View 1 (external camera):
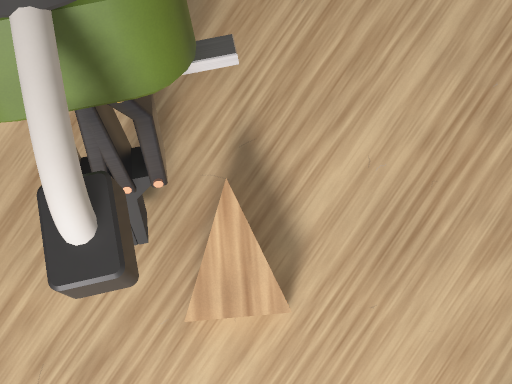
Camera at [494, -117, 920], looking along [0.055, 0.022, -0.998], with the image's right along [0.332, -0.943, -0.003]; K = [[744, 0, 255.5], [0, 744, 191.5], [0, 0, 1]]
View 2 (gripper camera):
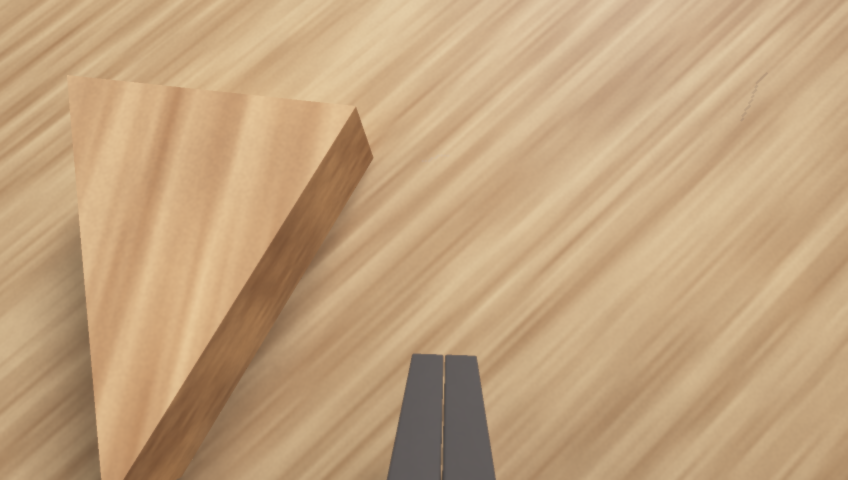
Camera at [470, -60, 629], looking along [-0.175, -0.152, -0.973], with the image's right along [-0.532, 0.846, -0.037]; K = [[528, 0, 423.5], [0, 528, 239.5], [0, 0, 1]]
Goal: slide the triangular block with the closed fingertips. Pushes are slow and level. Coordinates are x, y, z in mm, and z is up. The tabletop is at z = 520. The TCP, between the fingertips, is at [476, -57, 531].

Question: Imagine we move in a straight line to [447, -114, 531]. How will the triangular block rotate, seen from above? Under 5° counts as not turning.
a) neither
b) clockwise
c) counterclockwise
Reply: c

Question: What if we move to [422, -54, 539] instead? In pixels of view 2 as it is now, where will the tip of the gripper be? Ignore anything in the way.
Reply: [615, 146]

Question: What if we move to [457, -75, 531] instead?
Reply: [412, 258]
